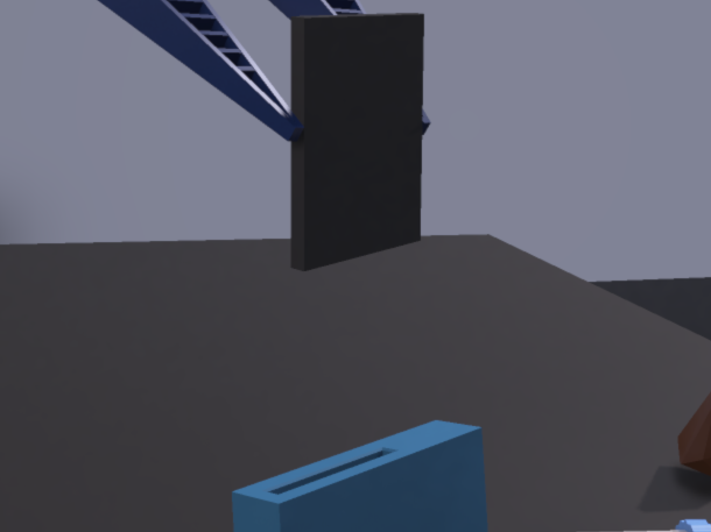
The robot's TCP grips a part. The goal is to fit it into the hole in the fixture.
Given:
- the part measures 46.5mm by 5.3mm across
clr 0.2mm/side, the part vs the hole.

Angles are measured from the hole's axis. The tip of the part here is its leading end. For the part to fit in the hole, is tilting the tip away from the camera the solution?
No

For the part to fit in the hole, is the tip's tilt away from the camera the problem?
Yes

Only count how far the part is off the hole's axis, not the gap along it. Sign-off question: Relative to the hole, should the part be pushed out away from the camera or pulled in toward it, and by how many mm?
Out away from the camera, 11.6 mm

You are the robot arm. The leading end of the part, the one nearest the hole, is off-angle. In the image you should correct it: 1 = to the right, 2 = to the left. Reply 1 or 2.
1

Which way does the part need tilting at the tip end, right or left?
Right

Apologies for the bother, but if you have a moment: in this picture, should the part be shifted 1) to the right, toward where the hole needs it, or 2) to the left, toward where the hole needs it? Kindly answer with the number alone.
2

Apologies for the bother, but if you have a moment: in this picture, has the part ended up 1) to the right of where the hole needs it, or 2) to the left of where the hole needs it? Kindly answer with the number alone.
1

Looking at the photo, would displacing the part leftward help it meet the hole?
Yes
